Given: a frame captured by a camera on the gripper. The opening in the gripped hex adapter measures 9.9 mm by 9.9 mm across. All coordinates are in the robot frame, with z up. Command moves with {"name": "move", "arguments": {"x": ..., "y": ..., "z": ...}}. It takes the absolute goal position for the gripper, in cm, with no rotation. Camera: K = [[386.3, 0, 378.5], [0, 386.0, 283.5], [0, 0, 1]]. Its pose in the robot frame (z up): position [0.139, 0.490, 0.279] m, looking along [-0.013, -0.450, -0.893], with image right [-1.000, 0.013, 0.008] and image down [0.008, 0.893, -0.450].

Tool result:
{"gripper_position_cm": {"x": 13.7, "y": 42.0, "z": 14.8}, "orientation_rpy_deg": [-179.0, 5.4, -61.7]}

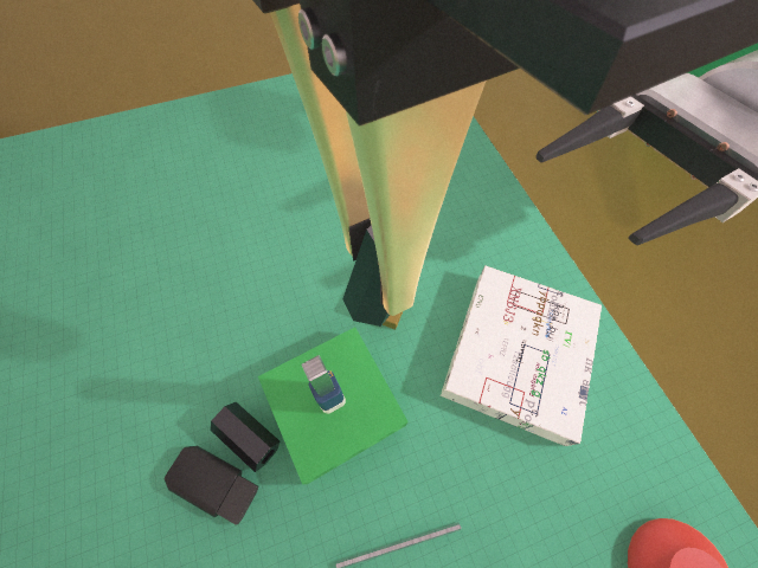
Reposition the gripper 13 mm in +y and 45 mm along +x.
{"name": "move", "arguments": {"x": 18.2, "y": 43.3, "z": 14.8}}

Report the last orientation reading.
[-179.0, 5.4, -61.7]

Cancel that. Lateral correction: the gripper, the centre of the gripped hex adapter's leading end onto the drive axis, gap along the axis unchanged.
{"name": "move", "arguments": {"x": 16.3, "y": 43.9, "z": 14.8}}
